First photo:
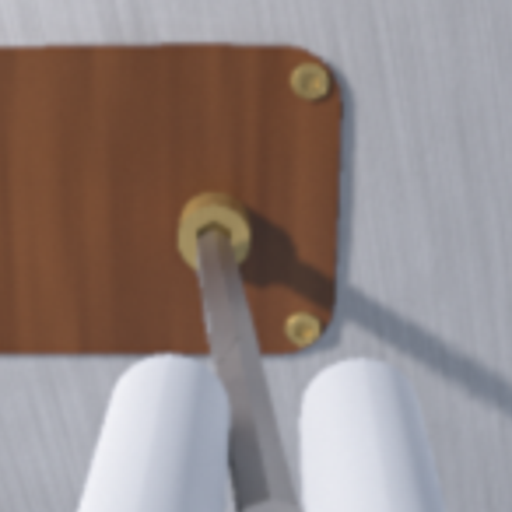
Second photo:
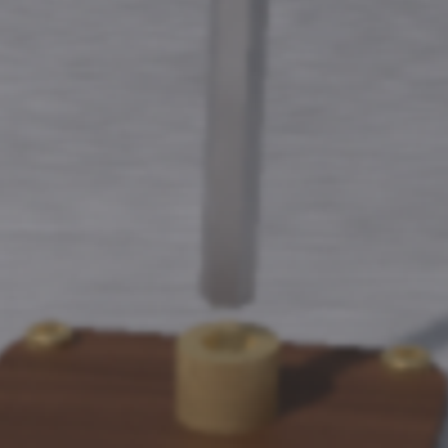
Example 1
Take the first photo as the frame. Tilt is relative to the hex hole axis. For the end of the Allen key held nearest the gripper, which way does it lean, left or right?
right
